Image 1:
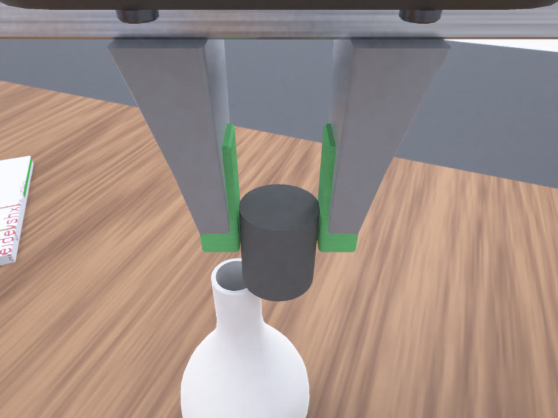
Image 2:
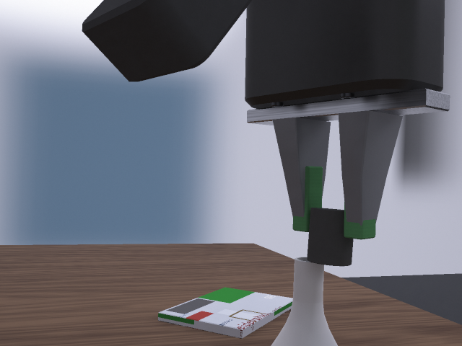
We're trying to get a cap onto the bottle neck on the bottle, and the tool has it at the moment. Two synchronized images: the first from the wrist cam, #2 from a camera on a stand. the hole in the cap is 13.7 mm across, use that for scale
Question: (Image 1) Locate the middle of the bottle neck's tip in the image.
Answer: (235, 275)
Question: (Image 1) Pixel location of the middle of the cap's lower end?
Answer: (277, 275)
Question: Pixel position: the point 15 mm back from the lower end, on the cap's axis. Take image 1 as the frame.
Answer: (279, 227)
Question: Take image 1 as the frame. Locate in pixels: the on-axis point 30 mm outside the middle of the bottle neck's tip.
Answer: (227, 172)
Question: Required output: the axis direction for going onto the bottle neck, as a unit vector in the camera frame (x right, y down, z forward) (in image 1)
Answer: [-0.01, 0.79, 0.61]
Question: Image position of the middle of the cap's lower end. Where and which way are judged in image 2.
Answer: (329, 262)
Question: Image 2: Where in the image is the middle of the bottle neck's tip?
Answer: (309, 259)
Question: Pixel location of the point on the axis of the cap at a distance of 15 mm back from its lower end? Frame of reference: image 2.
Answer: (331, 224)
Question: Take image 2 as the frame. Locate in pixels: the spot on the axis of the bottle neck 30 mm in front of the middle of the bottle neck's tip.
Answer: (312, 186)
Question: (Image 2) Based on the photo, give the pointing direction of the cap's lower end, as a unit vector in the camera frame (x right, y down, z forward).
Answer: [-0.08, 1.00, -0.02]
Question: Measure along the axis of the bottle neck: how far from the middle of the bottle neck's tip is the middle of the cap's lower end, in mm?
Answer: 0.5 mm
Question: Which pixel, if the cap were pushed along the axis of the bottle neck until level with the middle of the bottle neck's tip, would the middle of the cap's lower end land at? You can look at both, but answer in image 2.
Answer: (328, 263)
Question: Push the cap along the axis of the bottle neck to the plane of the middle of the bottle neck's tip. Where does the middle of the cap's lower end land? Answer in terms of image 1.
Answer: (277, 276)
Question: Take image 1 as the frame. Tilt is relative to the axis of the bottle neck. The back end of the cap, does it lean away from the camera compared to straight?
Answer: Yes
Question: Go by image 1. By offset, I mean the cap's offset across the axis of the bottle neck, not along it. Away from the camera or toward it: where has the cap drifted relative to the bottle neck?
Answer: Toward it
